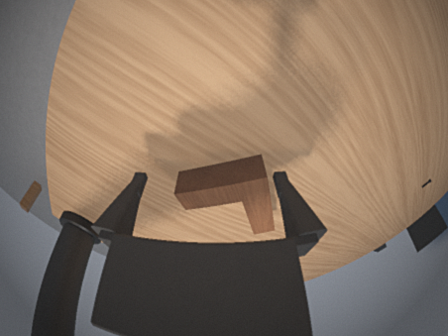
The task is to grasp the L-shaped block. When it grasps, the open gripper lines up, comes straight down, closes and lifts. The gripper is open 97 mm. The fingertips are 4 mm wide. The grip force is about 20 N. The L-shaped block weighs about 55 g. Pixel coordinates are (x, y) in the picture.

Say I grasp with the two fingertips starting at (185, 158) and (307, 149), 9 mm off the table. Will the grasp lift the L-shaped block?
No
